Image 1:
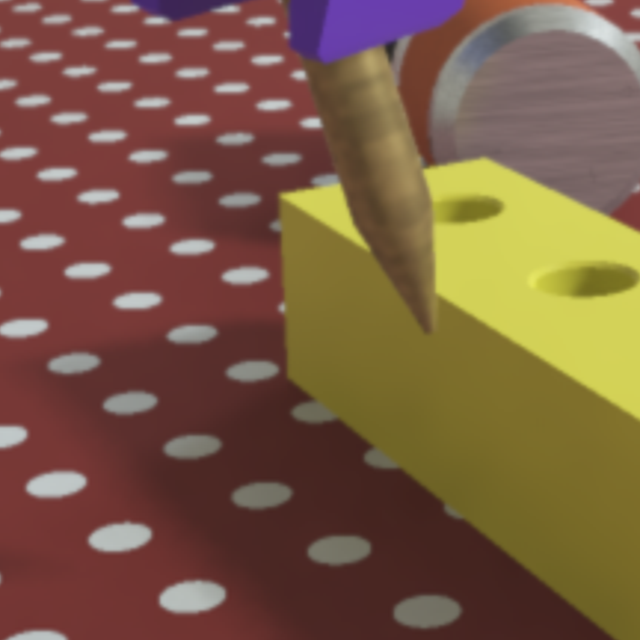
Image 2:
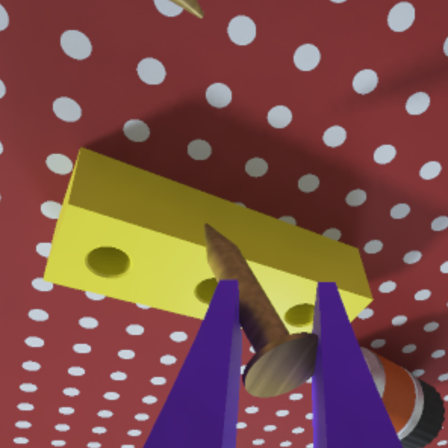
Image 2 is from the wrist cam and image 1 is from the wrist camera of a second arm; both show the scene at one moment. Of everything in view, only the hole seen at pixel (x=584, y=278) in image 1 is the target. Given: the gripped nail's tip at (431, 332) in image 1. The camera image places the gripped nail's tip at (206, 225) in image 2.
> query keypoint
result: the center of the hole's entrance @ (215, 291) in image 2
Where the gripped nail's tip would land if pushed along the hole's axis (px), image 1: (432, 364)
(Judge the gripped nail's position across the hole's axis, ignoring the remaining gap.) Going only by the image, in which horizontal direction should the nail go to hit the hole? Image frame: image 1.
Rightward
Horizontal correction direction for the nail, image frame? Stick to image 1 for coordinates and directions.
right
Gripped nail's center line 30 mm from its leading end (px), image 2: (276, 349)
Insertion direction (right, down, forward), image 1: [0.03, 0.99, 0.15]
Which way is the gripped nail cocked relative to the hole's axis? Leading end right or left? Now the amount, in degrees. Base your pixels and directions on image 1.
Right, 16 degrees
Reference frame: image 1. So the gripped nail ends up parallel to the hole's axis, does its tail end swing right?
Yes
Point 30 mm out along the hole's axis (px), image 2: (220, 419)
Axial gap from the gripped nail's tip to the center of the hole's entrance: 2.3 mm
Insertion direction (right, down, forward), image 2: [-0.13, -0.77, 0.63]
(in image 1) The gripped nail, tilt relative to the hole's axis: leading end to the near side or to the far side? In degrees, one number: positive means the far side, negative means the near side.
-9
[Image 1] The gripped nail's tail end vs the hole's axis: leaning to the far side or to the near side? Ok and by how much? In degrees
Far side, 9 degrees
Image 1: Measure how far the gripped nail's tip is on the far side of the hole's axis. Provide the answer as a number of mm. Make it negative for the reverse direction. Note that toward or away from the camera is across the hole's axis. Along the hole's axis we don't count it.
-17.2
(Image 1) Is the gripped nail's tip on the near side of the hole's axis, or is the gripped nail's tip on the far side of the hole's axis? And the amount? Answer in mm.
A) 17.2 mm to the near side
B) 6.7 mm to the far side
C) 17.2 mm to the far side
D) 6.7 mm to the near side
A
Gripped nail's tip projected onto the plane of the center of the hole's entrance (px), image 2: (205, 216)
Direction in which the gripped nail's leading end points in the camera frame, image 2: [-0.44, -0.69, 0.57]
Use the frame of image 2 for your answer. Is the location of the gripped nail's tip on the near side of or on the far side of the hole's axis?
Near side
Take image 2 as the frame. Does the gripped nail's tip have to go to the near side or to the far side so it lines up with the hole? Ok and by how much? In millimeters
Far side, 20.5 mm
